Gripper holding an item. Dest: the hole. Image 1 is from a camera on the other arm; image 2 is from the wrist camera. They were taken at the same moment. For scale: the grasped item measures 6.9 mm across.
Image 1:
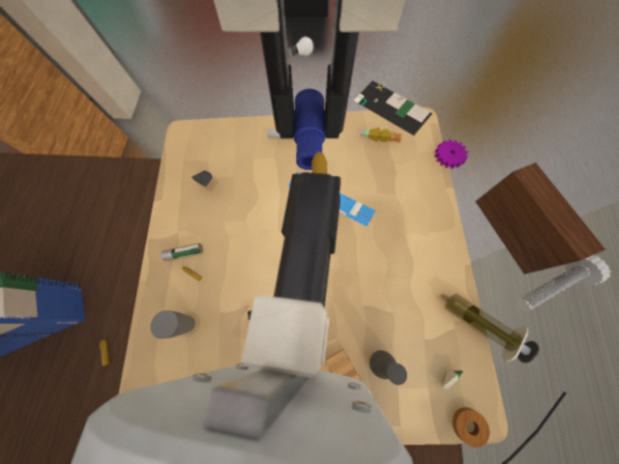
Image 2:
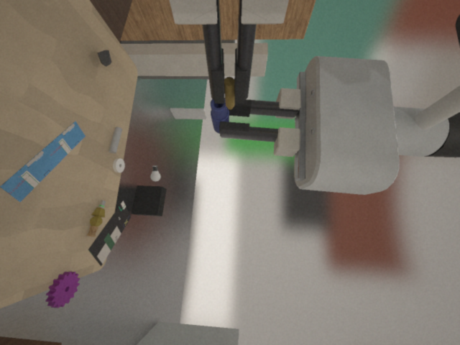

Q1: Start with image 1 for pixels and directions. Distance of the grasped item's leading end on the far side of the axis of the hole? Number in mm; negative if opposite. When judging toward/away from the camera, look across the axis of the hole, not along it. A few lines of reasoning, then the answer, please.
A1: Image 1: leading end at [319, 154], hole at [309, 163]
Image 2: leading end at [230, 107], hole at [218, 103]
Let g be the gap along the axis, d the offset away from image 1's camera, and s the offset to the right in image 1
s ≈ 4.7 mm
In image 1 it looks -3.6 mm out along the axis: 0.81 g + 0.58 d - 0.01 s = -3.6
In image 2 it looks 8.8 mm across the axis (right is positive): -0.98 d - 0.2 s = 8.8
Solving: g = 2.7 mm, d = -9.9 mm
Answer: -9.9

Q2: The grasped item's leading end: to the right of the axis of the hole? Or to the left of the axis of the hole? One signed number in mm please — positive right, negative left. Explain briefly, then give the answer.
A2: Leading end at [319, 154], hole at [309, 163]
Gap along the axis ≈ 2.8 mm
Pushed straight in, it lands at [319, 149]
Its miss has a component of 9.9 px right
Scale that way ≈ 2.11 px/mm
Offset = 9.9 / 2.11 = 4.7 mm
Answer: 4.7

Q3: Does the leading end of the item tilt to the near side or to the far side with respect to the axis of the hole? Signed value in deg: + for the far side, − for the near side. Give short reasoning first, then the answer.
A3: If it were straight, the item would be seen about 53° from end-on
It's seen about 53° from end-on
Its tail end leans 53 - 53 = 0°
Answer: 0

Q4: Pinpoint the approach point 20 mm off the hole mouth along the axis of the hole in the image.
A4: [309, 199]

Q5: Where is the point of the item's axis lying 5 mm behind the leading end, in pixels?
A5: [319, 164]

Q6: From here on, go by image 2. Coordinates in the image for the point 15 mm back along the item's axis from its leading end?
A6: [229, 95]

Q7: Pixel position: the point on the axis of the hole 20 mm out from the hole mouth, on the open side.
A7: [216, 86]

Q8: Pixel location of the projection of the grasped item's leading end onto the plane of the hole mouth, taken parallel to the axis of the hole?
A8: [230, 109]
